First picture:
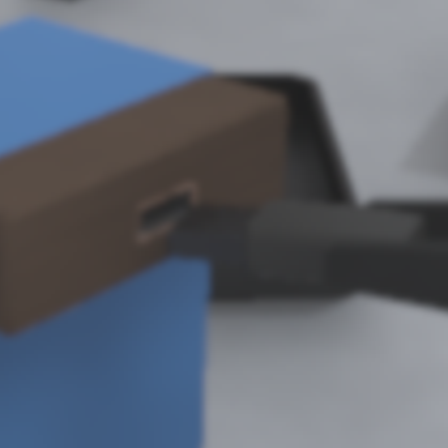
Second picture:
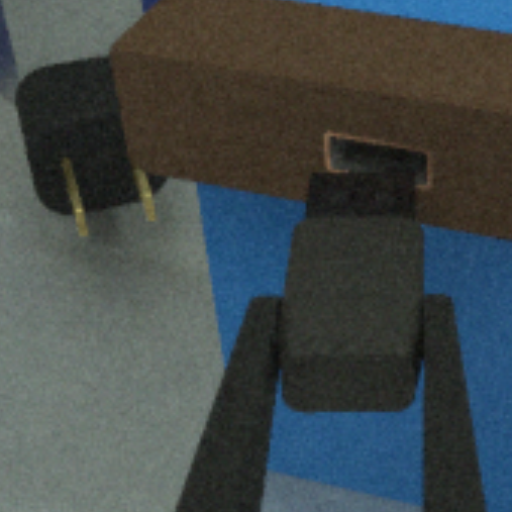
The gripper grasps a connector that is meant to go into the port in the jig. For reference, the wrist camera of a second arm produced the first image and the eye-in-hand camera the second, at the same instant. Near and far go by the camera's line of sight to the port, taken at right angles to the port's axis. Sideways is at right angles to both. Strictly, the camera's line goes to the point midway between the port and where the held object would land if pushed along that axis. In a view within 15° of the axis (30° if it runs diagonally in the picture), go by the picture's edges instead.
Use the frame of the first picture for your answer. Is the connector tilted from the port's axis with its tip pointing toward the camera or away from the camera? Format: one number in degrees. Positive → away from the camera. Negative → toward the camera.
-15
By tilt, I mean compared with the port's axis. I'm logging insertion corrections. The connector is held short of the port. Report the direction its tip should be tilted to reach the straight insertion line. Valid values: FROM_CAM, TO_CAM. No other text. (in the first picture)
FROM_CAM
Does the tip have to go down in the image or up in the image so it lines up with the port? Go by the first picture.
up
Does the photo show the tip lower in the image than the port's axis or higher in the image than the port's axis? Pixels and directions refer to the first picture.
lower
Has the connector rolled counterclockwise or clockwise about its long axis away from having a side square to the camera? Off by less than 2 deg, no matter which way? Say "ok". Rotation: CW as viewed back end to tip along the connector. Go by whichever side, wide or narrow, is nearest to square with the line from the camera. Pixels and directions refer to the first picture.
counterclockwise
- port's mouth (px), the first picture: [165, 212]
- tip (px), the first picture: [180, 229]
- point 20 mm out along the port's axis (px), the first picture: [272, 249]
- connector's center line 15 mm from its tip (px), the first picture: [277, 238]
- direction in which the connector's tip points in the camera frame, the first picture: [-0.93, -0.10, 0.35]
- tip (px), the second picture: [363, 187]
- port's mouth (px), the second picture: [378, 160]
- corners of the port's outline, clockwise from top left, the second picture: [327, 135], [427, 152], [428, 186], [330, 168]
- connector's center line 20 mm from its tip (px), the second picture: [355, 288]
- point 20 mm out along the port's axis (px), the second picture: [309, 264]
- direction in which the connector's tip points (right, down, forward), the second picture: [-0.05, -0.51, 0.86]
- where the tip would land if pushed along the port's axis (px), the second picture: [374, 171]
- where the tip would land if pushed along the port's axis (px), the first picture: [162, 223]
